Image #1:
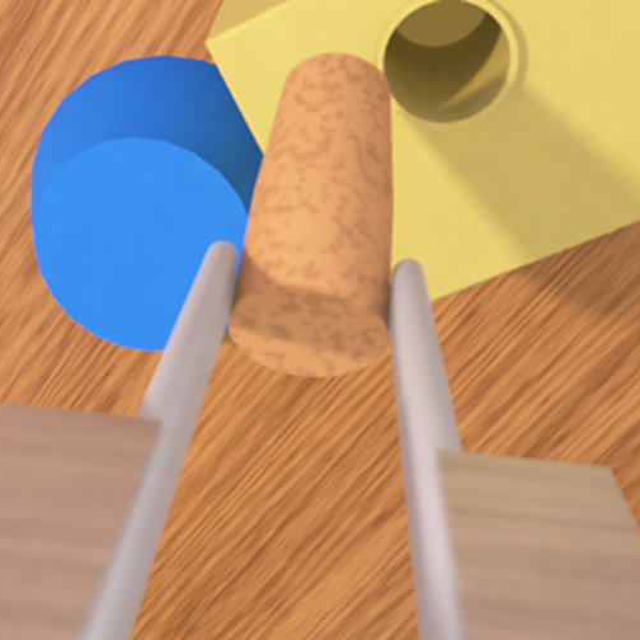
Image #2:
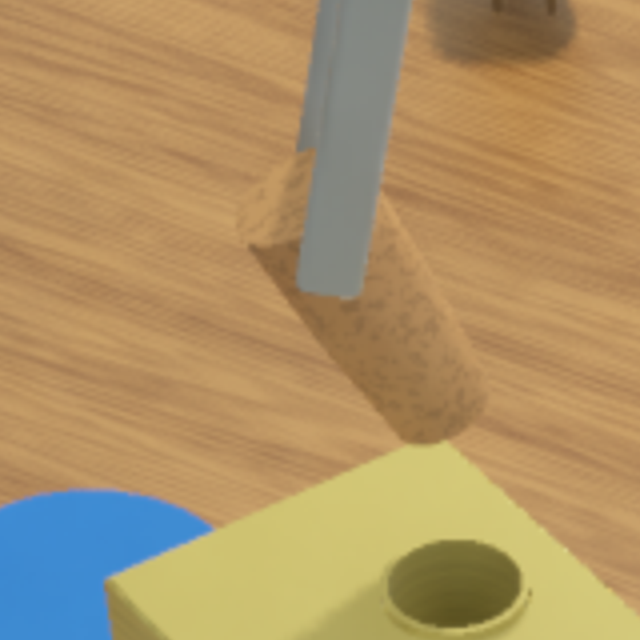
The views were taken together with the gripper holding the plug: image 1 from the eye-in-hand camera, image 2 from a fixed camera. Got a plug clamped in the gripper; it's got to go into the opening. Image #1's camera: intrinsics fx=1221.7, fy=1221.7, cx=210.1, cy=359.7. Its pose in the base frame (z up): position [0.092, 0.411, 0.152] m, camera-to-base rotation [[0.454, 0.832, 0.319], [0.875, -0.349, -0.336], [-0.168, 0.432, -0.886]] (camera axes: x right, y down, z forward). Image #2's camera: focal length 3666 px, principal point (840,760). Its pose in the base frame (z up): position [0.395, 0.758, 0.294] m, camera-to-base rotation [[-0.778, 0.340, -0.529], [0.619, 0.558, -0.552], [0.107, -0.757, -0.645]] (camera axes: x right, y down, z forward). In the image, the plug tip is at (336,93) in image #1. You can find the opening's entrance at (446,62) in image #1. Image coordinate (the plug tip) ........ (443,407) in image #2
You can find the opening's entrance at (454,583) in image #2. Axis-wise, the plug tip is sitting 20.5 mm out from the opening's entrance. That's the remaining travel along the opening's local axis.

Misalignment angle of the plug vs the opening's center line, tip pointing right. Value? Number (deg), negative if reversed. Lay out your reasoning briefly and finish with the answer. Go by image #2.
Tip at (443,407)
30 mm back along its center line: (348,267)
If it were straight, that would be at (434,248)
The difference has a component of 87.7 px left
At about 6.8 px/mm, that's 87.7 / 6.8 = 12.9 mm
Its back end leans asin(12.9 / 30) = 25° that way, so its tip points right
Final answer: 25
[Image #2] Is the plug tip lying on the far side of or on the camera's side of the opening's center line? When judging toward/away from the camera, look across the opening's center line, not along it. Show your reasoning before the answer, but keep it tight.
Image #2: tip at (443,407), opening at (454,583)
Image #1: tip at (336,93), opening at (446,62)
Let g be the gap along the axis, d the offset away from image #2's camera, and s the offset to the right in image #2
s ≈ -0.2 mm
In image #2 it looks 26.9 mm out along the axis: 0.75 g + 0.66 d = 26.9
In image #1 it looks -16.7 mm across the axis (right is positive): -0.96 d + 0.29 s = -16.7
Solving: g = 20.6 mm, d = 17.3 mm
Final answer: far side
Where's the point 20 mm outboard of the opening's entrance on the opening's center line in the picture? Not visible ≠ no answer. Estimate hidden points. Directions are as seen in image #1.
(451,102)
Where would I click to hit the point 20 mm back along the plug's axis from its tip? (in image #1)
(324,192)
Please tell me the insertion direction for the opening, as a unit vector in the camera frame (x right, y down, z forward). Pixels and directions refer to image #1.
[0.12, -0.51, 0.85]
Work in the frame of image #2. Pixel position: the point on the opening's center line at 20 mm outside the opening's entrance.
(449,482)
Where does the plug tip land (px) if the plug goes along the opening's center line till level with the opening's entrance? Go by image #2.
(449,510)
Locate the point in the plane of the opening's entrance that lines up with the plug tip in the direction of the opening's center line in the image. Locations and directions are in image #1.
(341,53)
